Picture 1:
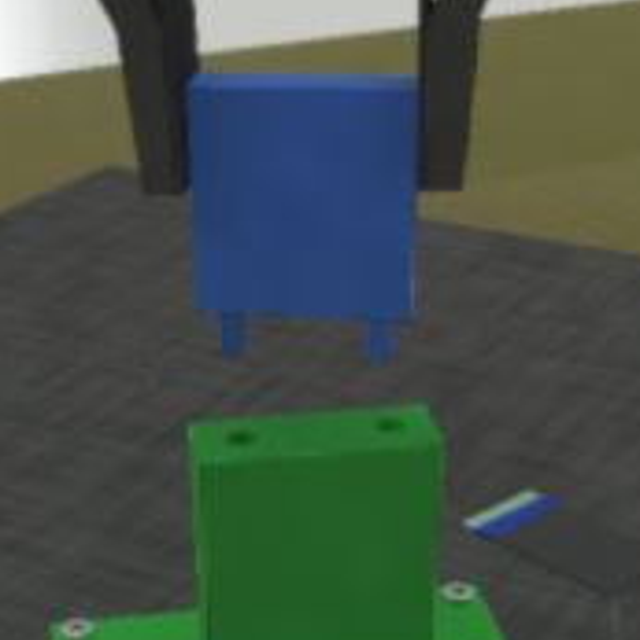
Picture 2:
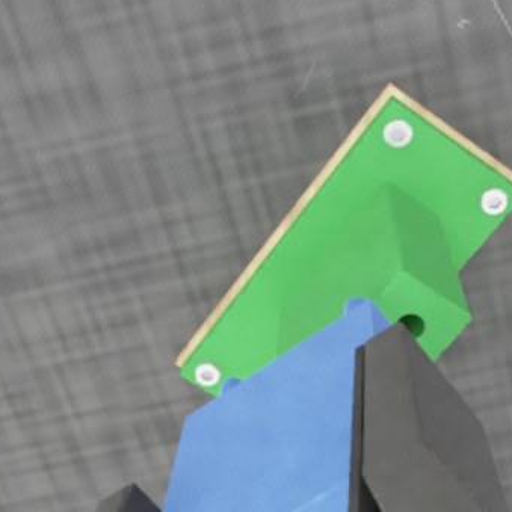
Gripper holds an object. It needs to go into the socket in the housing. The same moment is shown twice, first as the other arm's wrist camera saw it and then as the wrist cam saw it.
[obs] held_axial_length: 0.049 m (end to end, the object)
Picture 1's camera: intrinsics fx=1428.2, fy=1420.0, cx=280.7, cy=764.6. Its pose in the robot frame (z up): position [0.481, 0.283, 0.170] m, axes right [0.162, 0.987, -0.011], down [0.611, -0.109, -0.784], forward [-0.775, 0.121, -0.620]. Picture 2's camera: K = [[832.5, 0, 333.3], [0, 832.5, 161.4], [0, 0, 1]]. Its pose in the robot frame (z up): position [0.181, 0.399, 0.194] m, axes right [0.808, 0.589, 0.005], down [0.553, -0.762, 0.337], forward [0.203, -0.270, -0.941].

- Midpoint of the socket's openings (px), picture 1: (315, 432)
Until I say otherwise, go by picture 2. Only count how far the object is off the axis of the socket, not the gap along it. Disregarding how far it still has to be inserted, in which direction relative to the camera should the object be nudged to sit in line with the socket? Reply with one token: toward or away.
away
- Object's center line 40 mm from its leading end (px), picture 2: (282, 507)
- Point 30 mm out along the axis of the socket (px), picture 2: (374, 486)
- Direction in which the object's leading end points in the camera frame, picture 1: [0.01, 0.78, 0.62]
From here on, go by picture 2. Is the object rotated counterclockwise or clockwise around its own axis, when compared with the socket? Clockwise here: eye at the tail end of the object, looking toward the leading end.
Clockwise
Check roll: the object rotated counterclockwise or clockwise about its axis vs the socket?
Clockwise
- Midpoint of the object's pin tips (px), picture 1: (305, 356)
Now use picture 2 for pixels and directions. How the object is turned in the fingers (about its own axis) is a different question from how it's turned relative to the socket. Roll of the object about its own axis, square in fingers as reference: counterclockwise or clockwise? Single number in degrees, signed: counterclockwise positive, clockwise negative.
0
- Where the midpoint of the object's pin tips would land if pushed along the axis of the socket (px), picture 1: (305, 392)
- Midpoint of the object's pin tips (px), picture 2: (294, 346)
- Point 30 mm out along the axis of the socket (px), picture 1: (316, 269)
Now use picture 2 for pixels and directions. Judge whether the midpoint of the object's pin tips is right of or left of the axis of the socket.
Left
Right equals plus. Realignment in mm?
13.5 mm
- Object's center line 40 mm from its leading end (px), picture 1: (305, 134)
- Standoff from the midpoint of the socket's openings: 7.2 mm
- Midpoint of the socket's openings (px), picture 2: (366, 377)
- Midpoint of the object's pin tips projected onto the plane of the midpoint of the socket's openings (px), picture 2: (295, 326)
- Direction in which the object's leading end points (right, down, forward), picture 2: [-0.01, -0.34, 0.94]
